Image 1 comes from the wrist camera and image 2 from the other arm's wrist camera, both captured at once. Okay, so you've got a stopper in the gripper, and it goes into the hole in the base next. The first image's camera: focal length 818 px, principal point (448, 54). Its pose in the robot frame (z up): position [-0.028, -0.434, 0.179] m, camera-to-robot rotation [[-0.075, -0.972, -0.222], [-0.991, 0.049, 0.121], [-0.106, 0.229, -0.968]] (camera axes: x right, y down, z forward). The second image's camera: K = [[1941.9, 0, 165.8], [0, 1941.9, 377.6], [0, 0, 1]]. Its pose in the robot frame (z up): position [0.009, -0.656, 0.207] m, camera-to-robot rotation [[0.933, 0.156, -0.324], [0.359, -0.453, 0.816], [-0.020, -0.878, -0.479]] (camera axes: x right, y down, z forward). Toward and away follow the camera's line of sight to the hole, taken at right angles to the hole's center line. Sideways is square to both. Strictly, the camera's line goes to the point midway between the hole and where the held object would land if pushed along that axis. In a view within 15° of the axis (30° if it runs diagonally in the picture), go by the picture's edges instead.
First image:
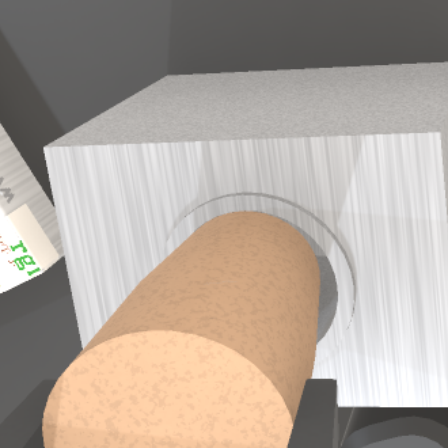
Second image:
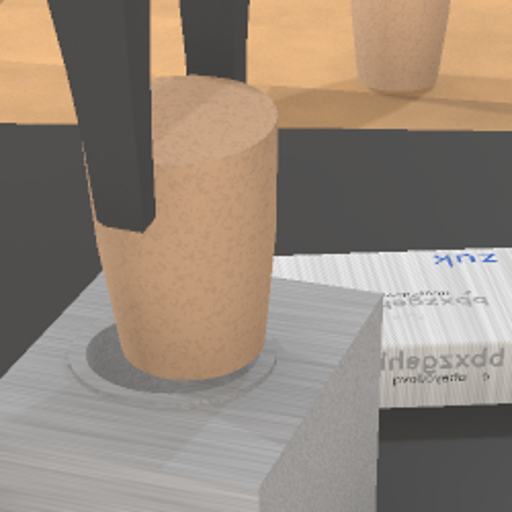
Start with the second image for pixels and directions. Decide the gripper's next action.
Swing the stopper's tail end 3° right and 6° to the far side, pivoting on its leading end. Shift the stopper 3.6 mm left and 2.0 mm to the far side. Then slide it straight in.
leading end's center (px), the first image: (249, 276)
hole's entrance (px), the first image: (255, 288)
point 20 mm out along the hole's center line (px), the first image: (212, 354)
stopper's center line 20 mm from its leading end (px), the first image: (217, 342)
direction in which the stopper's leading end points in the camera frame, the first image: [0.00, -0.23, 0.97]
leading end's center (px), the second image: (193, 339)
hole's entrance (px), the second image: (172, 351)
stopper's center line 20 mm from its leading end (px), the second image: (186, 238)
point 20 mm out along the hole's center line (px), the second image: (170, 245)
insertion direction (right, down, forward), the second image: [0.02, 0.88, 0.48]
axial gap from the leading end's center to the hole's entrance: 3.2 mm
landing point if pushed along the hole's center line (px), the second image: (193, 356)
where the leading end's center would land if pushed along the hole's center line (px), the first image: (255, 267)

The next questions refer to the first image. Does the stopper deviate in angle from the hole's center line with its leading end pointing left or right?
left

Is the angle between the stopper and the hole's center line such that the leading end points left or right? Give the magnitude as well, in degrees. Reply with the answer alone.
5° left
